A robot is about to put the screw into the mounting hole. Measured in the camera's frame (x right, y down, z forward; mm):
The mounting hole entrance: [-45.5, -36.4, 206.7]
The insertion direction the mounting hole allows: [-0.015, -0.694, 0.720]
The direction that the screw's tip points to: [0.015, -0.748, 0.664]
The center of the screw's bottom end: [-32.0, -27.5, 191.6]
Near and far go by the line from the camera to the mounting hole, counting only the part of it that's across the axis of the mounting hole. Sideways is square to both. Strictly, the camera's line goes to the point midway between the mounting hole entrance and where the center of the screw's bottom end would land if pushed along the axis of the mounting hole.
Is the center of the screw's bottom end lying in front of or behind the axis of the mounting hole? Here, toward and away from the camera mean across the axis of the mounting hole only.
In front
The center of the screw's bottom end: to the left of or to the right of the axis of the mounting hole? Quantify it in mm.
Right, 11.3 mm
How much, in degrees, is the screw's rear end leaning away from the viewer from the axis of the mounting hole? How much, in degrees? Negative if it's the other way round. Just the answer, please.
5
